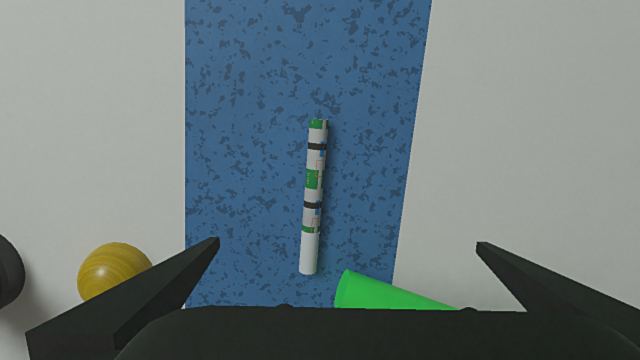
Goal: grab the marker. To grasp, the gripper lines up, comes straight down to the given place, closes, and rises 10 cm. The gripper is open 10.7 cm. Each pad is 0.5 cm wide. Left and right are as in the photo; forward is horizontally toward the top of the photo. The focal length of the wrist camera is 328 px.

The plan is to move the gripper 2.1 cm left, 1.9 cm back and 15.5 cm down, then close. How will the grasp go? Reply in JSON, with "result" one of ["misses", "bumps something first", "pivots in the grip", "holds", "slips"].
{"result": "holds"}
